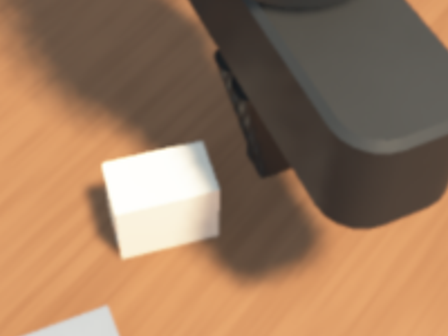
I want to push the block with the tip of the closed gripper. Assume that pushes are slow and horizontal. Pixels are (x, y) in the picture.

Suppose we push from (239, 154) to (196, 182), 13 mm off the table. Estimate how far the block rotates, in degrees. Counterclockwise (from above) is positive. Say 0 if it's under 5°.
0
